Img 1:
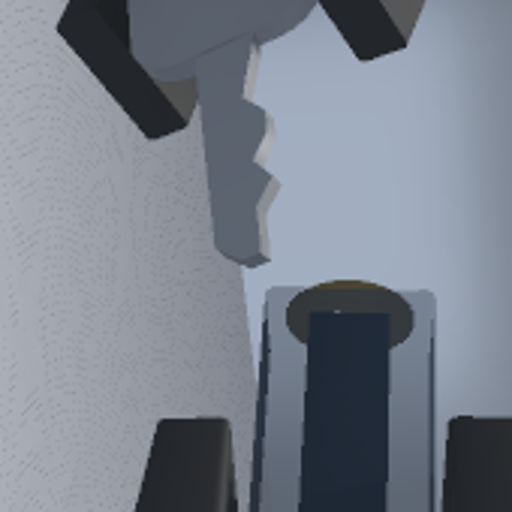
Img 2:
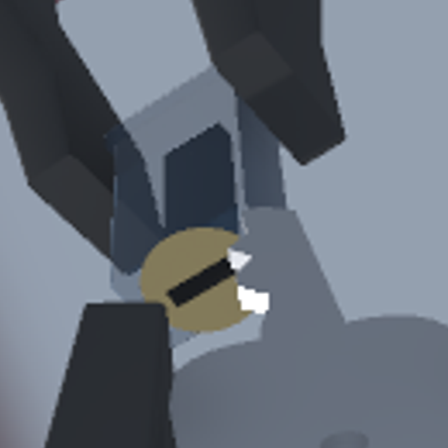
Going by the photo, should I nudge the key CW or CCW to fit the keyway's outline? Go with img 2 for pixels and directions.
Nudge it 25.7° CCW.
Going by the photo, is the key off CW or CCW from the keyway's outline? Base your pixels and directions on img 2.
It's off 25.7° CW.
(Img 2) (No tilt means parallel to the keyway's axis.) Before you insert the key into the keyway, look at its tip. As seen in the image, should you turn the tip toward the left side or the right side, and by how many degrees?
The right side, 5.5 degrees
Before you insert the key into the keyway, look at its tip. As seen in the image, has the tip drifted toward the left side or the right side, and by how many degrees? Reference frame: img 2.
The left side, 5.5 degrees
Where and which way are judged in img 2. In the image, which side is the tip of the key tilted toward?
Left
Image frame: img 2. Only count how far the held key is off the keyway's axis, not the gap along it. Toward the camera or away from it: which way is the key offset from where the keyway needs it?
Toward
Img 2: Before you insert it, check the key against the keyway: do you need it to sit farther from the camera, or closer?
Farther
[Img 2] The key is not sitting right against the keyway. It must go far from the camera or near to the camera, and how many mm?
Far from the camera, by 10 mm.
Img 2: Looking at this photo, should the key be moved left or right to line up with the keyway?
It should be moved left.
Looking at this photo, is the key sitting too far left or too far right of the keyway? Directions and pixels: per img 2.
It's sitting too far right.
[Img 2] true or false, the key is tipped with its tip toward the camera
false
